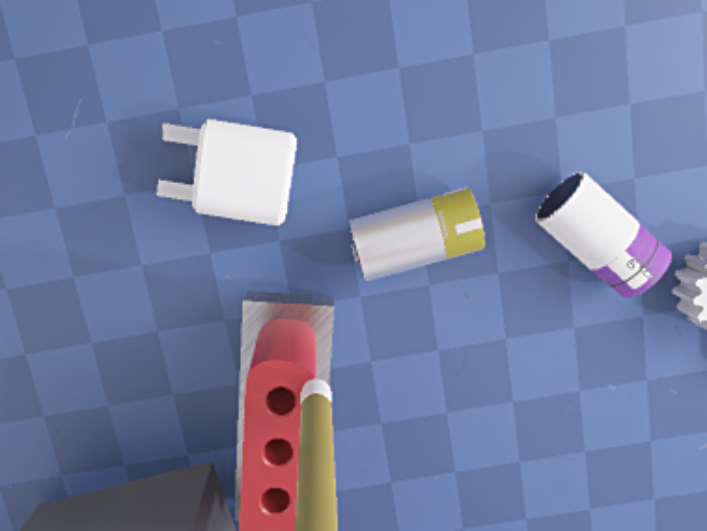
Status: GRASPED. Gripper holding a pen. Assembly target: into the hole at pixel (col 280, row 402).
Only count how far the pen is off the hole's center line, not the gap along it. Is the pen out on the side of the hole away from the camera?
No
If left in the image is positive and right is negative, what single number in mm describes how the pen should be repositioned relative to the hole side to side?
+12 mm
